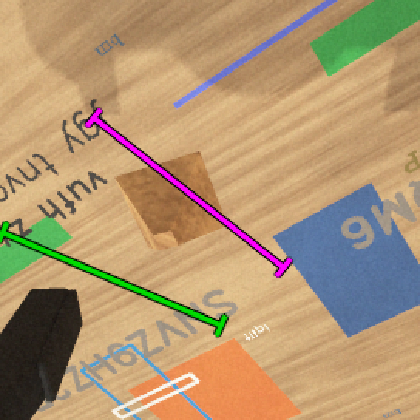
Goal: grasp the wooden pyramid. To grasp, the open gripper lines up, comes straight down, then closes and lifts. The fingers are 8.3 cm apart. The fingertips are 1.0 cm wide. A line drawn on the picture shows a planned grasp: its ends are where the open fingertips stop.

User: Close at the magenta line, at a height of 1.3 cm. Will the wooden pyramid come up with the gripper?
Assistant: No
